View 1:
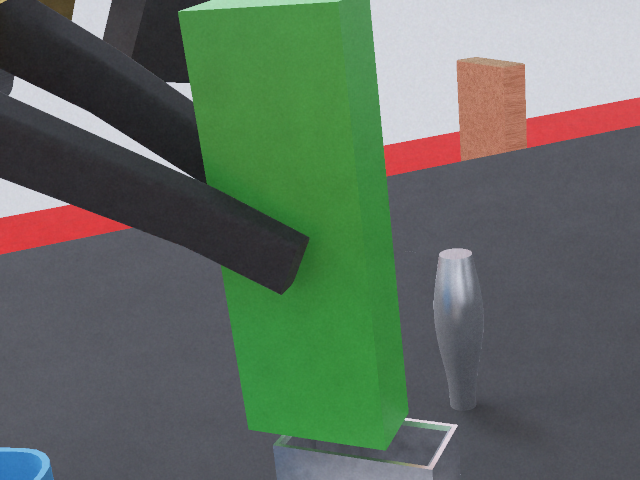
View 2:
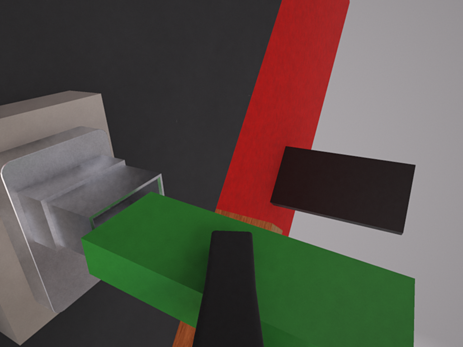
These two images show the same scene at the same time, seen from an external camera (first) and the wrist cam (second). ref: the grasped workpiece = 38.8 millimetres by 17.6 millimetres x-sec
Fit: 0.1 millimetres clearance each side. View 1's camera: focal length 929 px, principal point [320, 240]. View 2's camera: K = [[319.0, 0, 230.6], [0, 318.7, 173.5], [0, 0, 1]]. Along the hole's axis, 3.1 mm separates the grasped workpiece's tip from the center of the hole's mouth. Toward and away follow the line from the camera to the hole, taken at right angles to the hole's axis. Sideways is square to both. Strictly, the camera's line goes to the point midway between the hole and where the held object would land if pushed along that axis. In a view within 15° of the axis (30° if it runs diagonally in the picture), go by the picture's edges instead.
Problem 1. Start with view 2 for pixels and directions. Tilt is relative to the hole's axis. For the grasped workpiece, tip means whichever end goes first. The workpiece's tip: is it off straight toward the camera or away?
Toward, by 2.9°.
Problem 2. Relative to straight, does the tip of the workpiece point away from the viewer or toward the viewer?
toward
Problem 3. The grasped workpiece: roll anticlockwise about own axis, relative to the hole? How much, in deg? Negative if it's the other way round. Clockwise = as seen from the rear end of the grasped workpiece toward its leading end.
0.0
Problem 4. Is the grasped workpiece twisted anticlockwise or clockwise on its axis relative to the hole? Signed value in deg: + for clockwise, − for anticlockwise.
0.0
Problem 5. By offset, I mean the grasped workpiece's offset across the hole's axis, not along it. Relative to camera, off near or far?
Near
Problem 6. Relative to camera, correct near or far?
Far
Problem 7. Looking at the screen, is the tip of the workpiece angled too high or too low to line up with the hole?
Too high
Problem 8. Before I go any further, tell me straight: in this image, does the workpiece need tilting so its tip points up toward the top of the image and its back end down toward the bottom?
No
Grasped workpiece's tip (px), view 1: [328, 421]
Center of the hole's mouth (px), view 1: [365, 435]
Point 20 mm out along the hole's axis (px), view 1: [359, 365]
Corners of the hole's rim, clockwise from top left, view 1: [312, 409], [447, 427], [426, 463], [284, 442]
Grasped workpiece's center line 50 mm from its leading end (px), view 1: [305, 246]
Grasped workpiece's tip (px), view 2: [122, 229]
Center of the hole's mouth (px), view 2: [133, 214]
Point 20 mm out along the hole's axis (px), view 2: [168, 225]
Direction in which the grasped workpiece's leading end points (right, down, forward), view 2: [-0.88, -0.24, 0.40]
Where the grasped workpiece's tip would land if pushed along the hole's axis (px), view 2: [117, 227]
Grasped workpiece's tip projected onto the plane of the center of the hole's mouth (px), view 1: [329, 431]
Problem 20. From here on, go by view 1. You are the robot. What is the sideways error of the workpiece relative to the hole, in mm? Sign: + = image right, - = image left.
-9.4 mm
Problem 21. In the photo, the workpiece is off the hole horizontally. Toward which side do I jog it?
The right side
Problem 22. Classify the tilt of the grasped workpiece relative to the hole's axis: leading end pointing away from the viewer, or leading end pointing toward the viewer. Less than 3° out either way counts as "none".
Away
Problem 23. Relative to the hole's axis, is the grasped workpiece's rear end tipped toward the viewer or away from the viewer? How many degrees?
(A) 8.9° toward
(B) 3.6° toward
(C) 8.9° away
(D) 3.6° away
B
